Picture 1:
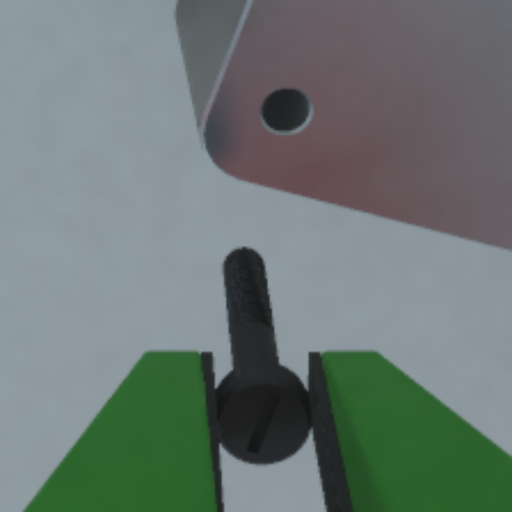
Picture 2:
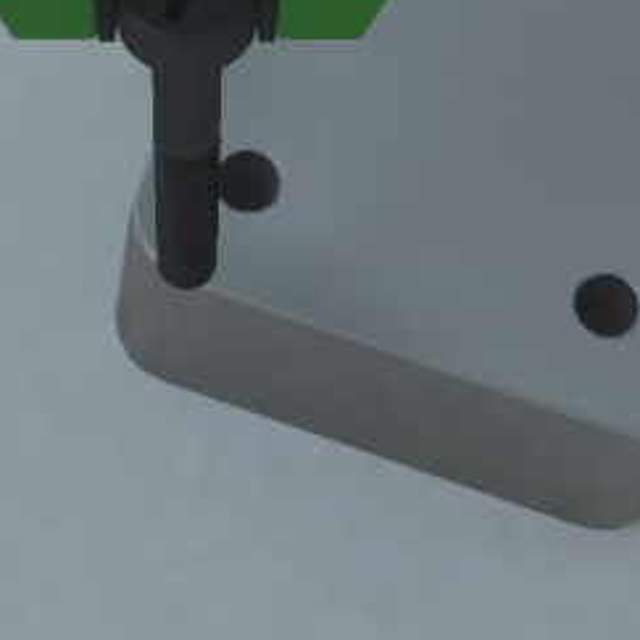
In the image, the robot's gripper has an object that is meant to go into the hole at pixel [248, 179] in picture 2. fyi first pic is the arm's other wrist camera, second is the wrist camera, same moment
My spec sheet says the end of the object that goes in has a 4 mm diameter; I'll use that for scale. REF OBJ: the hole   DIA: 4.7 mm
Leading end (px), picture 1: [243, 265]
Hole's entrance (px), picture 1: [286, 111]
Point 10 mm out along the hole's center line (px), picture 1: [301, 161]
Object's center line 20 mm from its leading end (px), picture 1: [255, 358]
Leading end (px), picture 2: [186, 264]
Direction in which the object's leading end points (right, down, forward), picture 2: [0.00, 0.44, 0.90]
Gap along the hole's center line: 11 mm
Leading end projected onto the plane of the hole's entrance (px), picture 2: [174, 313]
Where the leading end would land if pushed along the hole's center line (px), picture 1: [229, 204]
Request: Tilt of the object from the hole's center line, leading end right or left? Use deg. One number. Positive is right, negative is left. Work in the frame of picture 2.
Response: 6.7
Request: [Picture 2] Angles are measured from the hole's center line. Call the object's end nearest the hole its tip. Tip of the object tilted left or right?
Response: Right
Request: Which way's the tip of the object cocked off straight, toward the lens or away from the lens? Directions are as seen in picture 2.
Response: Toward
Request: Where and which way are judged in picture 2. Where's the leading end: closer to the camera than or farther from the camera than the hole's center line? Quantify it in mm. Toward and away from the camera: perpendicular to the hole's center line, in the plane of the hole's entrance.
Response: 11 mm closer
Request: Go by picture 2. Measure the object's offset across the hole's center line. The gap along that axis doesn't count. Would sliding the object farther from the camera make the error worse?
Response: No
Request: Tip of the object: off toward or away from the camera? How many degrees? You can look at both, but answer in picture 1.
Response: Away, 10.6°
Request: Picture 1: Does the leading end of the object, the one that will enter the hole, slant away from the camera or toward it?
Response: away
